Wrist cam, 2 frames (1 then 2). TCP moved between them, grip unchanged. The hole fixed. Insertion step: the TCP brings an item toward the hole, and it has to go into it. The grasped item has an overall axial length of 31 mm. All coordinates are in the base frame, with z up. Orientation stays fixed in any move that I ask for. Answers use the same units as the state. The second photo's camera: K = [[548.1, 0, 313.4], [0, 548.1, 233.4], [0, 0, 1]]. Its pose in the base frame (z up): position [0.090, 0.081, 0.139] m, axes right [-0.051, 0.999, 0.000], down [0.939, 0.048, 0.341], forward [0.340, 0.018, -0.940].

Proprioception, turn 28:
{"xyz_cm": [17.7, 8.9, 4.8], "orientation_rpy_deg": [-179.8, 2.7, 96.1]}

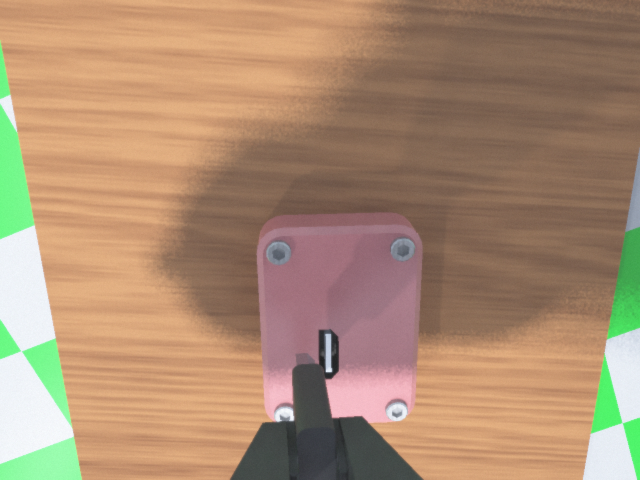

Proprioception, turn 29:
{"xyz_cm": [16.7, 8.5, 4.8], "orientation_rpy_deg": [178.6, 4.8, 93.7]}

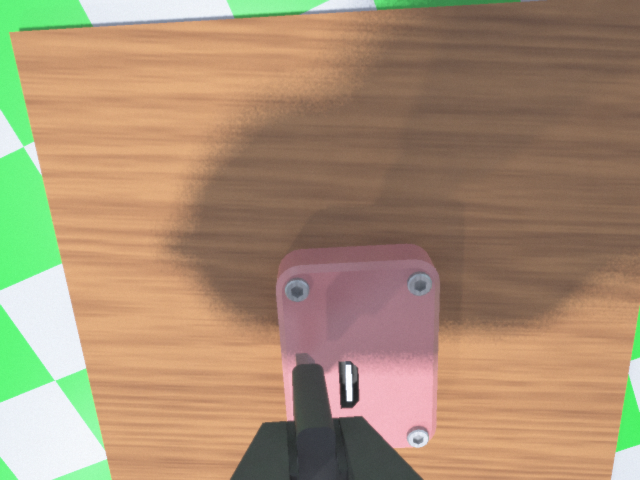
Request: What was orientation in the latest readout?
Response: [178.6, 4.8, 93.7]

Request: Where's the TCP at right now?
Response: [16.7, 8.5, 4.8]
